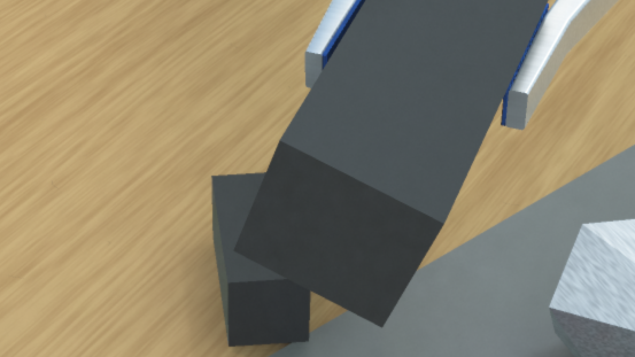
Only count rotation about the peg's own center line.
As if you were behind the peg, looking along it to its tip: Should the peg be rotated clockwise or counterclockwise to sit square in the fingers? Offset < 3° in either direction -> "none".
clockwise

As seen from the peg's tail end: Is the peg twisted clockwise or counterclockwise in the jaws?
counterclockwise

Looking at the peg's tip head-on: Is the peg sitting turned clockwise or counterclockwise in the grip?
clockwise
